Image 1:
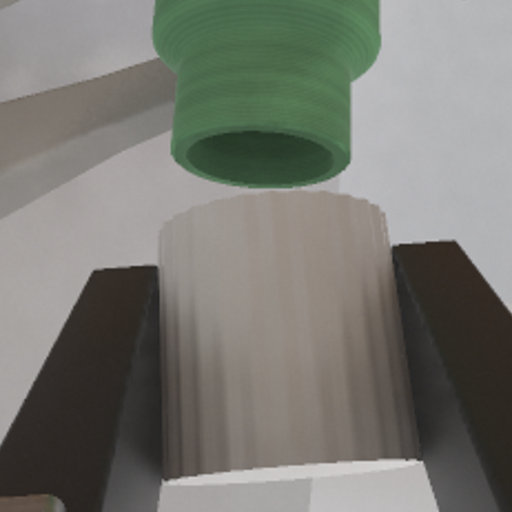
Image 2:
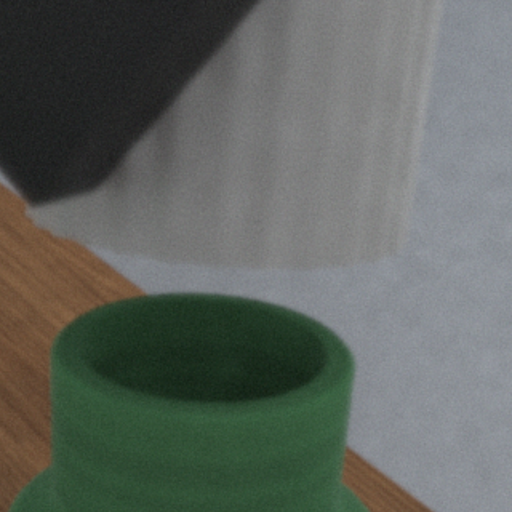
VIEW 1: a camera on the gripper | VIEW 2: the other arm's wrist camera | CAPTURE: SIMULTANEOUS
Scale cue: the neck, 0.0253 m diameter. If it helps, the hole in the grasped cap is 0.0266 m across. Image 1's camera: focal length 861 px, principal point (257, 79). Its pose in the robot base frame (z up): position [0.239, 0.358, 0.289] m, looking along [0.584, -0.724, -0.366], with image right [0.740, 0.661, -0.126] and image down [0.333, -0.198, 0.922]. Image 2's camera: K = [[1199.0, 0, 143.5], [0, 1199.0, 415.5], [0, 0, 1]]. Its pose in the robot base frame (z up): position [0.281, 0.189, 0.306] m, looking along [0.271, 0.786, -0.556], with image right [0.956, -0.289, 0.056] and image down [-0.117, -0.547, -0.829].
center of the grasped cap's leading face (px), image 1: (272, 230)
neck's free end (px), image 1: (260, 160)
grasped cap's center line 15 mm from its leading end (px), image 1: (281, 345)
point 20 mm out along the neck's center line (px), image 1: (253, 305)
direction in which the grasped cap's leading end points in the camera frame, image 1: [-0.07, -0.88, 0.46]
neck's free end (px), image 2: (202, 346)
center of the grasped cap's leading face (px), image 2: (215, 222)
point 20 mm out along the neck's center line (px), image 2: (216, 104)
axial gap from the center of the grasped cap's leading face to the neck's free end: 1.01 cm
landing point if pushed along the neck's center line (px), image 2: (208, 337)
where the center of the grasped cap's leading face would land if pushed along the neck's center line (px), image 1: (275, 159)
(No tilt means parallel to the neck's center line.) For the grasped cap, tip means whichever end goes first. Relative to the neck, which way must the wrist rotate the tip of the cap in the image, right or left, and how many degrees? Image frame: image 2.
Right, 2 degrees
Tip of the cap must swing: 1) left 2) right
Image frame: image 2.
2
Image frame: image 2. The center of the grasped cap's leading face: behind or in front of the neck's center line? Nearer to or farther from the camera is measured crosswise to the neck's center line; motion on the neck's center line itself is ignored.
behind
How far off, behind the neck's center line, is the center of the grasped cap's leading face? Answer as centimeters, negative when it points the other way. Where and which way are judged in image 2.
0.21
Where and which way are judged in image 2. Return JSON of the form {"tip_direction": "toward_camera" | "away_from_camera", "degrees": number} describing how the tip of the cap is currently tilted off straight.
{"tip_direction": "toward_camera", "degrees": 7}
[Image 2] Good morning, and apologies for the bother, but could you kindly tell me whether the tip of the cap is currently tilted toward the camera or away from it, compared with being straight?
Toward
